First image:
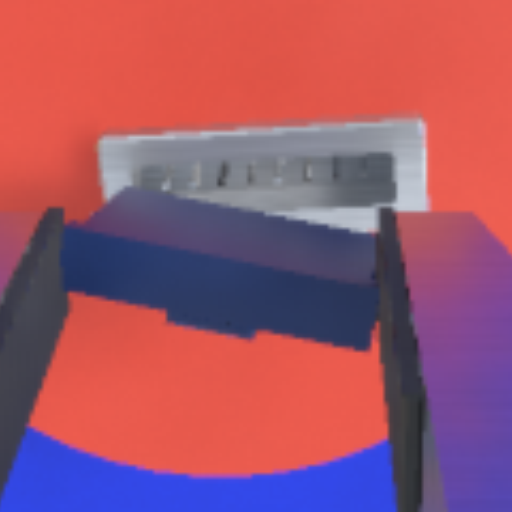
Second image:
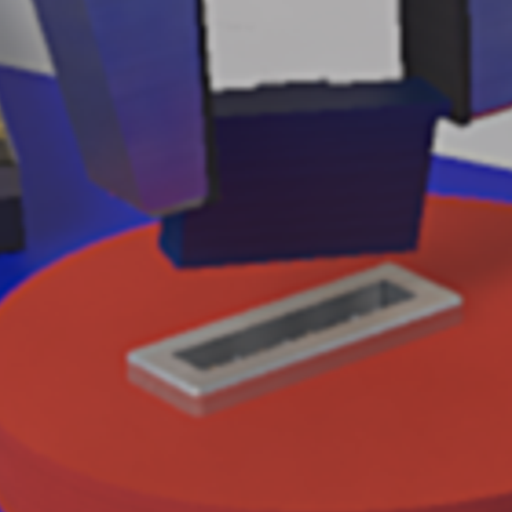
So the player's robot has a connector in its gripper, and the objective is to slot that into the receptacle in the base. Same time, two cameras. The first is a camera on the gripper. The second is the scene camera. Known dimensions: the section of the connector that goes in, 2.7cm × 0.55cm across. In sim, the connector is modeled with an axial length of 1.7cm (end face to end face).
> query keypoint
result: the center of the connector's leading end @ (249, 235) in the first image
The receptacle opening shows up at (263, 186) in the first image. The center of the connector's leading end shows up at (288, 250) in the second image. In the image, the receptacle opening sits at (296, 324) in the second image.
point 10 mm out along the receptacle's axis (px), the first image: (259, 224)
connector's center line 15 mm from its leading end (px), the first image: (219, 282)
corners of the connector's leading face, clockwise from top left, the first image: (122, 184), (387, 235), (377, 287), (115, 235)
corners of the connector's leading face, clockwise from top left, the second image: (154, 247), (396, 229), (419, 253), (176, 273)
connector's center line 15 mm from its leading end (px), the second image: (307, 115)
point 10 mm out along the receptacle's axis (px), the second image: (291, 233)
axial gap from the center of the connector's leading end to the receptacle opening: 6.9 mm
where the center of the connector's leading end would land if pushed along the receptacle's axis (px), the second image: (291, 313)
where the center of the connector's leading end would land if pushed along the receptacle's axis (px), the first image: (253, 209)

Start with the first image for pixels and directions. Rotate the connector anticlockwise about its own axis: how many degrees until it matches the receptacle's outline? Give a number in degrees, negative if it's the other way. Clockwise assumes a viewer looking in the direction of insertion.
+13

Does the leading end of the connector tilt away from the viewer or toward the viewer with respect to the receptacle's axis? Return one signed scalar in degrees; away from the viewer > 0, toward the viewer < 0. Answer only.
+7

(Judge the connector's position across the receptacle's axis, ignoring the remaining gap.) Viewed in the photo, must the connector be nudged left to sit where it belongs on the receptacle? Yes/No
No

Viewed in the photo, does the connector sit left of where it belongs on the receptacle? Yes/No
Yes

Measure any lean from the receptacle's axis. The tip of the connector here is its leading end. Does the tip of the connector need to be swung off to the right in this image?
No.

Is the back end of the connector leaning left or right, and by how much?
Left, 8°

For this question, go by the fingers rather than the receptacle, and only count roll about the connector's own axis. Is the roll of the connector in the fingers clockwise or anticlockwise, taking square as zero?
clockwise

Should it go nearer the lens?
Yes

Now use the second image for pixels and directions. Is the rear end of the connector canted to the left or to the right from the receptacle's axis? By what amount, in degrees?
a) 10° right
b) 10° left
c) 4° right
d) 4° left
a
